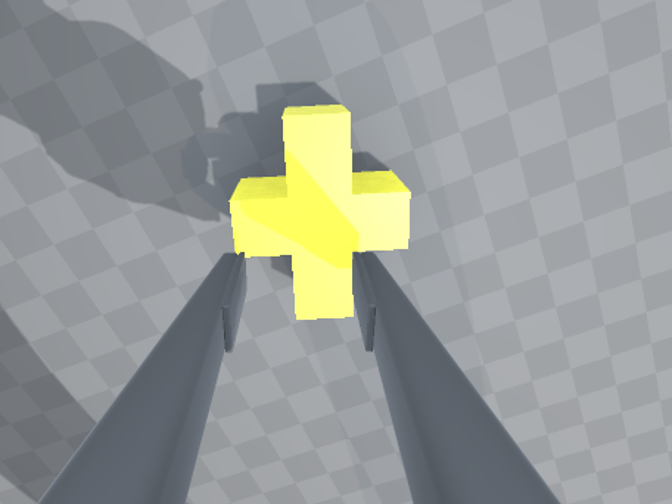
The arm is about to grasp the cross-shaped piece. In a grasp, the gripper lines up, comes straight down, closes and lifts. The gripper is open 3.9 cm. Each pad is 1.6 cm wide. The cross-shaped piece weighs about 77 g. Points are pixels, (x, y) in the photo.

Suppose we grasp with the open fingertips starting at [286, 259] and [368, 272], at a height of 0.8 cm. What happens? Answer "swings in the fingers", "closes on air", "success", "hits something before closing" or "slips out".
success
